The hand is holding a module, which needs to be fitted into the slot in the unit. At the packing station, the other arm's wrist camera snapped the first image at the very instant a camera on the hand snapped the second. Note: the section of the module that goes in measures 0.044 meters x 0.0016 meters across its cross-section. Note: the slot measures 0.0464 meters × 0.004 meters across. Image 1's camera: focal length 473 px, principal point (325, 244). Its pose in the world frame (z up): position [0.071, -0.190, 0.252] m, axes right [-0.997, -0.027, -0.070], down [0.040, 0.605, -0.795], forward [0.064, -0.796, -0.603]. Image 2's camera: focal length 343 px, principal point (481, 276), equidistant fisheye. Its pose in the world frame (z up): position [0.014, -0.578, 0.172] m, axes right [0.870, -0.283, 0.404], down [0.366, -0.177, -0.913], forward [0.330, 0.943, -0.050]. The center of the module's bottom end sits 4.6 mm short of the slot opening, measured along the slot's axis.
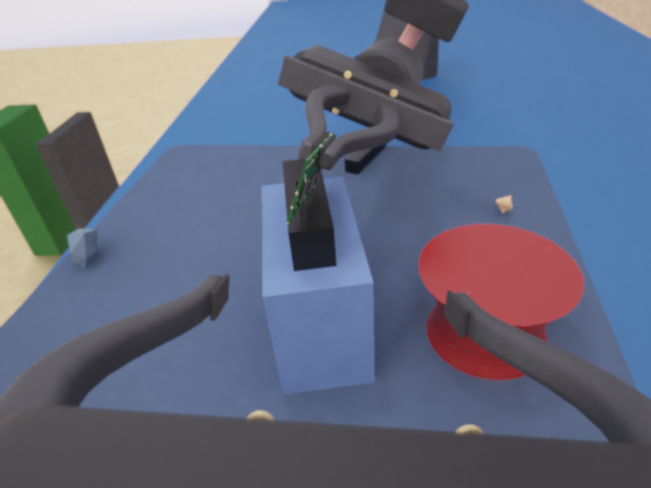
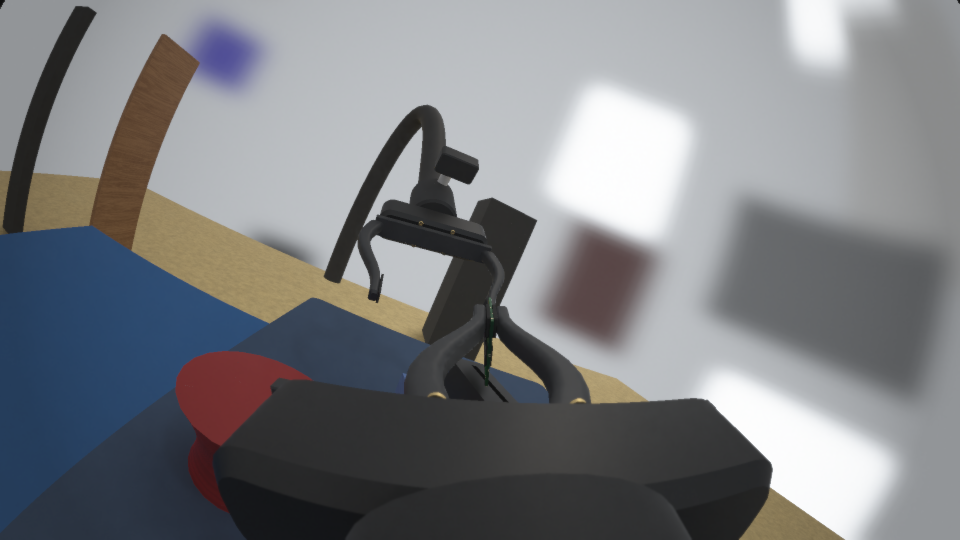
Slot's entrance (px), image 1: (301, 201)
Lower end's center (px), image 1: (301, 205)
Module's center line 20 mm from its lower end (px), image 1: (311, 173)
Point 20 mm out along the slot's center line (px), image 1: (298, 169)
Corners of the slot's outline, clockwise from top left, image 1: (295, 181), (302, 180), (308, 223), (301, 224)
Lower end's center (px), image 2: (485, 367)
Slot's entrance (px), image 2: (490, 384)
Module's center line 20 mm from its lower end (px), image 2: (488, 335)
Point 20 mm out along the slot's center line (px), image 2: (505, 352)
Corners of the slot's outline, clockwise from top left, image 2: (471, 365), (476, 366), (513, 406), (506, 405)
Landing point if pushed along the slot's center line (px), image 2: (482, 374)
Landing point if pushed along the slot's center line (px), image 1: (302, 212)

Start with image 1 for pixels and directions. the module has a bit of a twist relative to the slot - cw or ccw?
cw

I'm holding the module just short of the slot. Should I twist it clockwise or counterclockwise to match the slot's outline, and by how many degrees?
Counterclockwise, 24 degrees.

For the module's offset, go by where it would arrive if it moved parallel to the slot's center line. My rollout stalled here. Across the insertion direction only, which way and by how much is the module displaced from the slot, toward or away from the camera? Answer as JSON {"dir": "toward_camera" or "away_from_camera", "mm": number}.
{"dir": "toward_camera", "mm": 11.7}

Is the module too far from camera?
No

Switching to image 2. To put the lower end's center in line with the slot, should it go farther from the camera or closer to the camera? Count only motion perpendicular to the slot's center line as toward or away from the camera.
Closer

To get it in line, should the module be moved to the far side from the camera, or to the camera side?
To the camera side, 9.8 mm.
